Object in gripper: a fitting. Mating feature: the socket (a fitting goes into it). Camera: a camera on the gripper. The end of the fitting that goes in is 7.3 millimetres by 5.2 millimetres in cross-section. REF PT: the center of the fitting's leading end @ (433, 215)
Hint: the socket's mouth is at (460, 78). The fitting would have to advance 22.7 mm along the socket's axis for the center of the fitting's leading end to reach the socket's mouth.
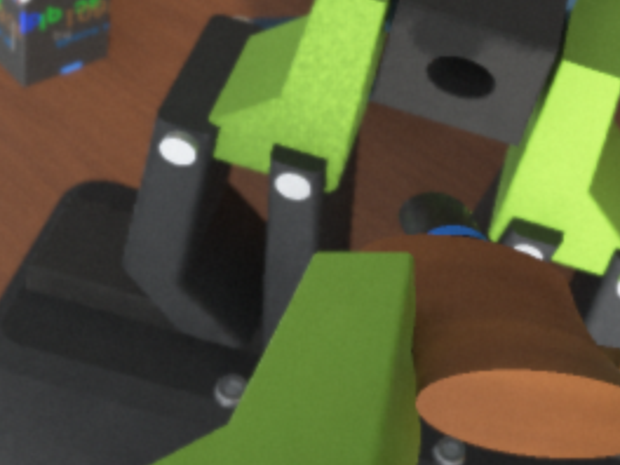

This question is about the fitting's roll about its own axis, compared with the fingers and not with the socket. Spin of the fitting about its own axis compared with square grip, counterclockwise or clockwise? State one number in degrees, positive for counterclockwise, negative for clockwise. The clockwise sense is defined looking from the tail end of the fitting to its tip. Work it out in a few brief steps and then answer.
Across its tip, its midline runs from (398, 209) to (467, 222)
Square in the fingers, that would run from (397, 220) to (469, 210)
So it's rolled about 19° clockwise
So: -19

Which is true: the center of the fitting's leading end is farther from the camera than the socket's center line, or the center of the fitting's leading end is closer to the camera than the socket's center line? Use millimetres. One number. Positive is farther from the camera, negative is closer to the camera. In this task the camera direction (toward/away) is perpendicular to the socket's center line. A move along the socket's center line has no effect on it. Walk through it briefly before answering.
Tip at (433, 215), socket at (460, 78)
Gap along the axis ≈ 22.7 mm
Pushed straight in, it lands at (474, 66)
Its miss has a component of 14.7 px closer to the camera
Scale that way ≈ 6.65 px/mm
Offset = 14.7 / 6.65 = 2.2 mm
So: -2.2

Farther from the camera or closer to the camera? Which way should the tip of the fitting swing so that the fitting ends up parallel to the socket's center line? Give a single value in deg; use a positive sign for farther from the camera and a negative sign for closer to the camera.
-28

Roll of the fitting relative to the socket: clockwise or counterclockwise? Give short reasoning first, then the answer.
Across its tip, its midline runs from (398, 209) to (467, 222)
Matched to the socket, that would run from (398, 212) to (468, 219)
So it's rolled about 5° clockwise
So: Clockwise

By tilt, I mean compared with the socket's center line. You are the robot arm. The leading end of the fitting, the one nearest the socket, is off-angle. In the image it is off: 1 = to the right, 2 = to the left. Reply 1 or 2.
2

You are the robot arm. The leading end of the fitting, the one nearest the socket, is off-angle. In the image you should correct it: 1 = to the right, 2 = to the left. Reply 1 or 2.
1

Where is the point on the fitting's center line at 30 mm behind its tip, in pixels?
(527, 379)

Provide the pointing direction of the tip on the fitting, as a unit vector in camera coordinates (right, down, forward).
[-0.33, -0.30, 0.90]

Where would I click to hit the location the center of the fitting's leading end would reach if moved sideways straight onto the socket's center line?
(418, 227)
